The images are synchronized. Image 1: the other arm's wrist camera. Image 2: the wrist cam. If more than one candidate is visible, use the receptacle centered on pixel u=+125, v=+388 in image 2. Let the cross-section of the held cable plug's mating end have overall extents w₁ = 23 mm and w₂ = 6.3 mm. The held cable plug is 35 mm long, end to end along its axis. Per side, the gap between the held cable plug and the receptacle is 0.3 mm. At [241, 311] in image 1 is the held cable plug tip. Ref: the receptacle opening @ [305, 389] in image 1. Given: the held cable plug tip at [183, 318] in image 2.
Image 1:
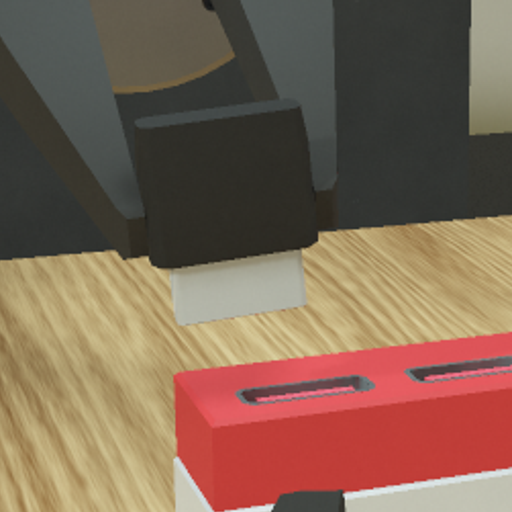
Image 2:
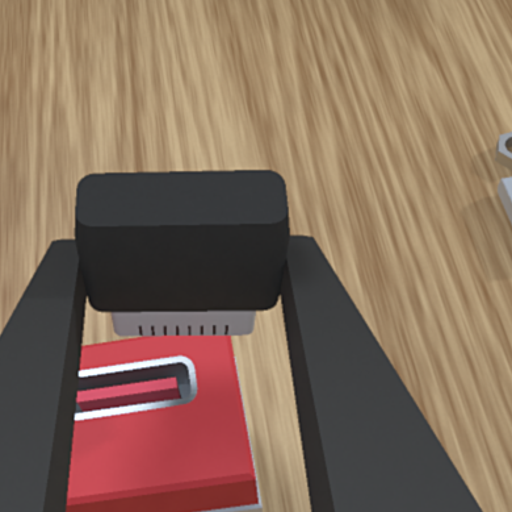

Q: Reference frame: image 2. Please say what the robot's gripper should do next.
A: Swing the held cable plug's upper end 5 degrees to the left, pivoting on its tip. Roll it 6 degrees anticlockwise, as seen from its upper end. Move the held cable plug 13 mm to the left and 1 mm nearer to the camera. Then guide it straight in.
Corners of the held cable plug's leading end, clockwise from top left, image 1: [173, 316], [301, 295], [308, 306], [178, 327]
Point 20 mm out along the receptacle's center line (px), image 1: [304, 284]
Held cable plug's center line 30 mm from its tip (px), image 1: [221, 144]
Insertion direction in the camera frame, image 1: [-0.01, 0.95, 0.30]
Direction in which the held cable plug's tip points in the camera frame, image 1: [0.08, 0.94, 0.34]
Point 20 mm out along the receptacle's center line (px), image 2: [106, 343]
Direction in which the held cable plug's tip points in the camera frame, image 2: [0.06, 0.61, 0.79]
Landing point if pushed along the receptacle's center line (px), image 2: [192, 360]
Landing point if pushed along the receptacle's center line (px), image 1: [243, 404]
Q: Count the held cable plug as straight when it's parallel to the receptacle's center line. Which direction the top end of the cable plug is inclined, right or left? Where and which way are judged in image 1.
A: It is inclined to the left.
